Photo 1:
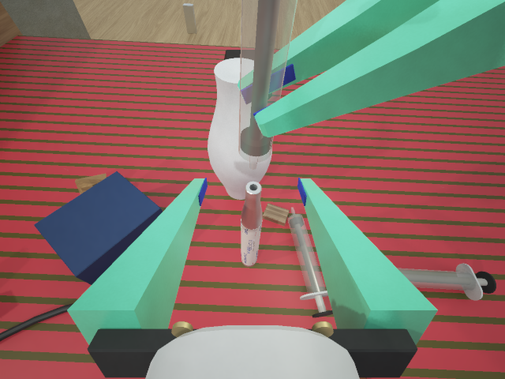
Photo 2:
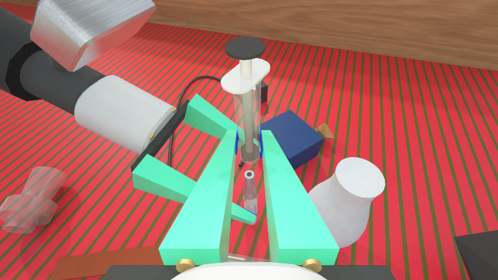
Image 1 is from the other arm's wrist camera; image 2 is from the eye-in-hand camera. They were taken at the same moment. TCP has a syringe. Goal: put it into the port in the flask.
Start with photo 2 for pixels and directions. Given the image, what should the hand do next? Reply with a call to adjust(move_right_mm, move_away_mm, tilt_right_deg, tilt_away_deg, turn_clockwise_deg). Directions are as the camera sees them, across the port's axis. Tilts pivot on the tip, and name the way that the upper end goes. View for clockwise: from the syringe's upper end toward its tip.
adjust(-1.2, -0.4, 0, 2, 0)
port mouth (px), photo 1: [253, 187]
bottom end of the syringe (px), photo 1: [253, 167]
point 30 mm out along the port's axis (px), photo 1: [255, 149]
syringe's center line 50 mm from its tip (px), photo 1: [262, 72]
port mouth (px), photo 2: [249, 174]
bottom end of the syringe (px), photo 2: [250, 163]
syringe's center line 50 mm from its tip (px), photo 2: [248, 124]
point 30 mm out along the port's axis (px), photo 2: [248, 155]
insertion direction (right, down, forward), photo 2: [0.03, 0.64, 0.77]
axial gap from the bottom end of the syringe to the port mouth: 16.4 mm
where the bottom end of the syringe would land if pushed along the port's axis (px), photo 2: [250, 173]
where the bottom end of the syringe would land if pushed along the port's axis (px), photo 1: [252, 185]
